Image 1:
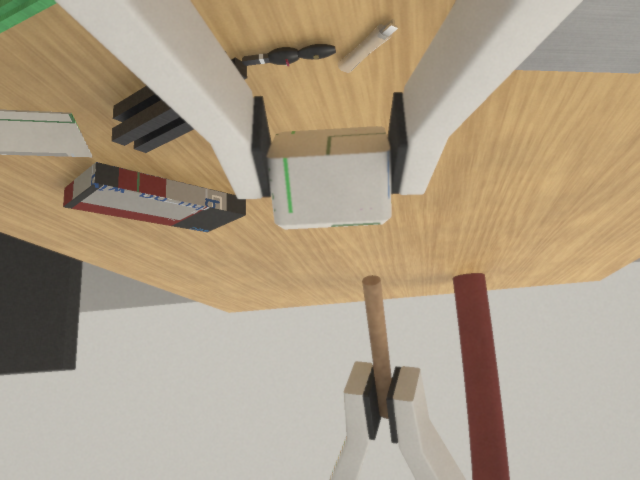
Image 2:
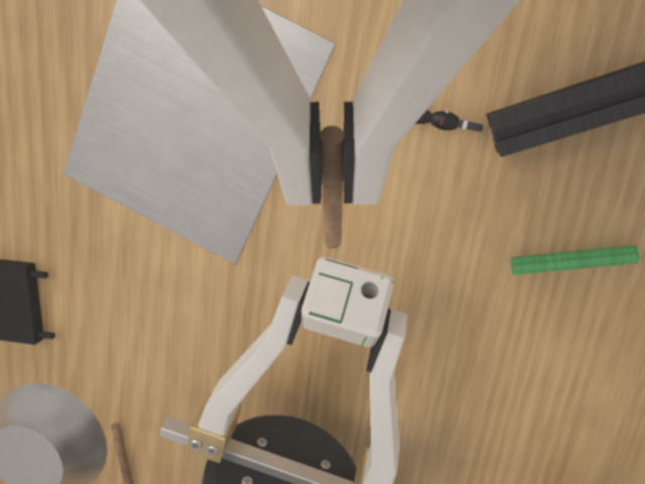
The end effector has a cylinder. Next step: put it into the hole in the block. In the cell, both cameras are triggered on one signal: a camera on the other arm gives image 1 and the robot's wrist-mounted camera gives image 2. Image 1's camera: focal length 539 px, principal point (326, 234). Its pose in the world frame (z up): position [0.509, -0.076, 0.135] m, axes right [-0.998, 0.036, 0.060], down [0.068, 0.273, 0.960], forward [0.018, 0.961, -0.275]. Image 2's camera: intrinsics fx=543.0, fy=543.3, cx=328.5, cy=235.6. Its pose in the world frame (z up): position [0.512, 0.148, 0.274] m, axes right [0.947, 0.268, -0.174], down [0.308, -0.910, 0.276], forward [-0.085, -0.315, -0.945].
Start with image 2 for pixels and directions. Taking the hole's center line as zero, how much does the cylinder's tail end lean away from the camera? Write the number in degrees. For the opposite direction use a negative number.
+3
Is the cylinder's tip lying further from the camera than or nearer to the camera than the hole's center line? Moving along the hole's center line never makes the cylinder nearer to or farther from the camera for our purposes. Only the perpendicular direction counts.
Further
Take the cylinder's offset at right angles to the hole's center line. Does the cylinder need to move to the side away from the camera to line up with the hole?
No
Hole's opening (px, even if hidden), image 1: (309, 207)
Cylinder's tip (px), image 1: (371, 280)
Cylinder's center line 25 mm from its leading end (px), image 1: (379, 342)
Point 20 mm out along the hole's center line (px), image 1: (314, 268)
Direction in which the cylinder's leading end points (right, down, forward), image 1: [-0.14, -0.87, -0.46]
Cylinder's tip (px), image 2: (332, 241)
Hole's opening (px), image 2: (370, 289)
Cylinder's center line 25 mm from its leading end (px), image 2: (332, 203)
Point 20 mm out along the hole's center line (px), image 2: (376, 272)
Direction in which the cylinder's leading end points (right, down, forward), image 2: [0.01, 0.45, 0.89]
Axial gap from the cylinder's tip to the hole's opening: 0.0272 m
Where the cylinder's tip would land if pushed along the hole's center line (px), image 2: (328, 269)
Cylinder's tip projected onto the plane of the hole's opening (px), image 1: (368, 199)
